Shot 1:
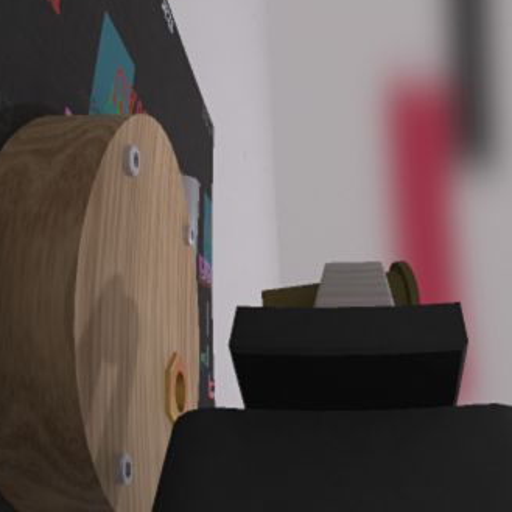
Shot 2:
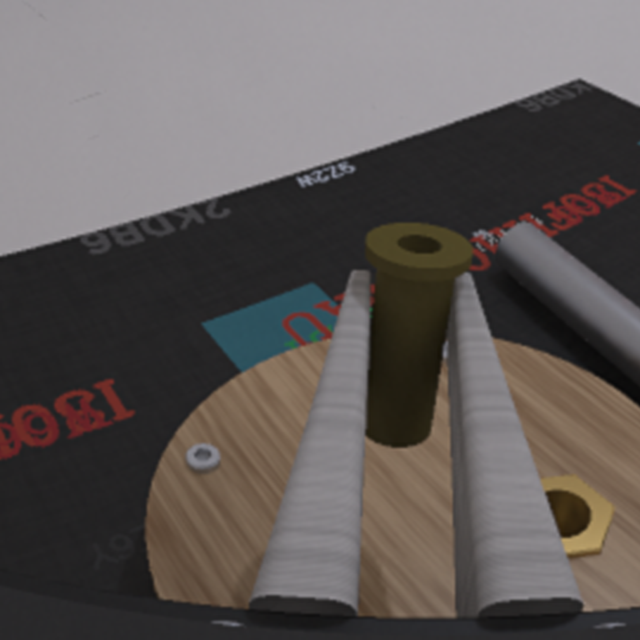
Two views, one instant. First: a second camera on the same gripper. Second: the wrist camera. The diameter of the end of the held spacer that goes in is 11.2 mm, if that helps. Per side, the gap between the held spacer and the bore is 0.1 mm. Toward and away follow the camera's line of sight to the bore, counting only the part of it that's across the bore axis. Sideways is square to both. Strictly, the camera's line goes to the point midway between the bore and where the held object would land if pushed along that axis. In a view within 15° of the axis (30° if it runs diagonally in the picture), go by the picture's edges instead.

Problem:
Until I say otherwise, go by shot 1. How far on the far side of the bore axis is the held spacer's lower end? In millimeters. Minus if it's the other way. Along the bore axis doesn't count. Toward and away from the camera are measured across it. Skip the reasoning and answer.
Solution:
-24.1
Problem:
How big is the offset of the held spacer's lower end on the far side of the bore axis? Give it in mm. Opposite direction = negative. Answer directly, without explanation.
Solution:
-24.1
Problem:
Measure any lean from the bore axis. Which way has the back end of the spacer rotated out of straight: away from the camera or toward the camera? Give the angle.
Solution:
Away from the camera, 9°
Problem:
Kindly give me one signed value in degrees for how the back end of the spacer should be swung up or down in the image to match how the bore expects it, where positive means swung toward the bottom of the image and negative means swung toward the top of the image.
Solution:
+7°
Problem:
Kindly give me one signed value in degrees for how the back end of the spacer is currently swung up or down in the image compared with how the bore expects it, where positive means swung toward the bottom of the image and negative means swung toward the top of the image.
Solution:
-7°
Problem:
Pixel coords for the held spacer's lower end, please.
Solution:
[265, 315]
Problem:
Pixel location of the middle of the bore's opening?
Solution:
[180, 391]
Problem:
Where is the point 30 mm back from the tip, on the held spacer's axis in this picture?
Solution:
[397, 294]
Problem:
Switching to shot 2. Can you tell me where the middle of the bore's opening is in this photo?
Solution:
[559, 513]
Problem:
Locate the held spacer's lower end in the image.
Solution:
[395, 426]
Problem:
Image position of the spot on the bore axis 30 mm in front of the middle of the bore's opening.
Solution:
[593, 400]
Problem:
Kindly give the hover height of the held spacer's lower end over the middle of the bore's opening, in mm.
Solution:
24.7 mm
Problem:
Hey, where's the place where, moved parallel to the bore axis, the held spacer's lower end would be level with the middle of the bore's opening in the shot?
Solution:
[386, 516]
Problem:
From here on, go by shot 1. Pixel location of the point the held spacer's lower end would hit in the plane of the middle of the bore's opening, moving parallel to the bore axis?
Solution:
[154, 315]
